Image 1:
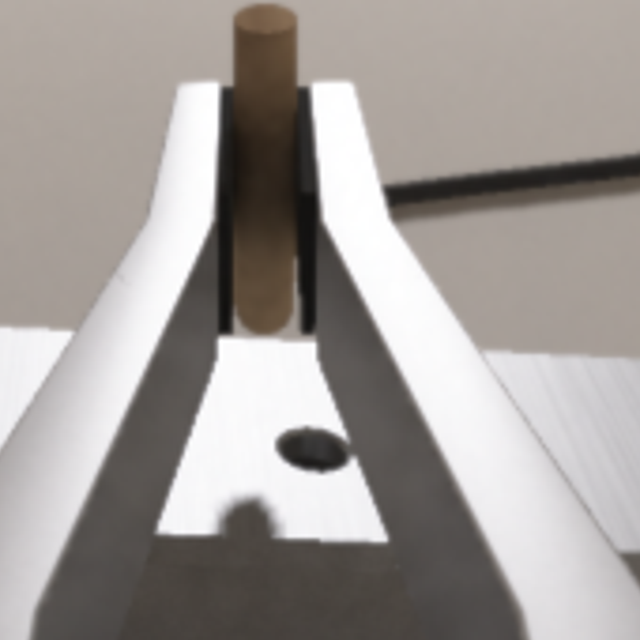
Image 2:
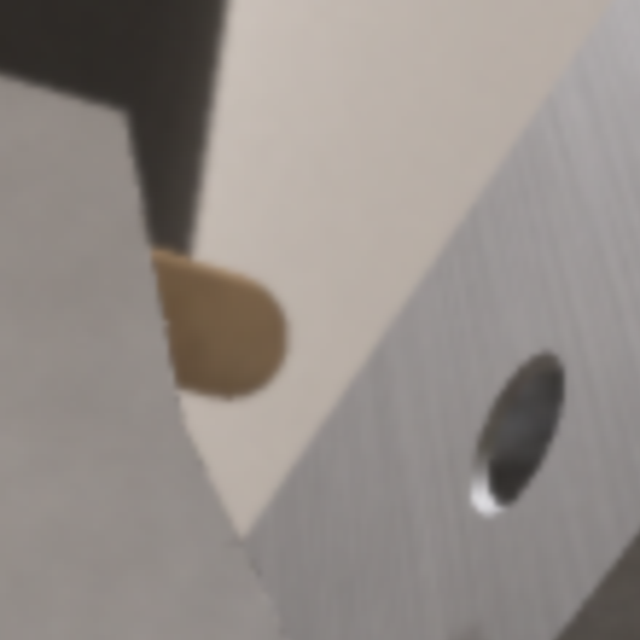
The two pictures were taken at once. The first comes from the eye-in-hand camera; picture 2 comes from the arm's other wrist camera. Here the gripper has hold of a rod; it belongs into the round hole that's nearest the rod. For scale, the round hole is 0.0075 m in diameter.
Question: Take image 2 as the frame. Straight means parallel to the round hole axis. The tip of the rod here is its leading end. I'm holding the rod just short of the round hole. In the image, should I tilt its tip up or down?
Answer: Down

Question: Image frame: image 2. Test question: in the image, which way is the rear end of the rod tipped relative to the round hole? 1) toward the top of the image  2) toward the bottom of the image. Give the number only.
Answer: 2

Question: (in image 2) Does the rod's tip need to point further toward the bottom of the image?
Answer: Yes

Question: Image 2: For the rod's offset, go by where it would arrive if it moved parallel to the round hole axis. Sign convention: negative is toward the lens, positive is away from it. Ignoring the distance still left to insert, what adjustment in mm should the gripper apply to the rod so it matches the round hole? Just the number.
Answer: -9
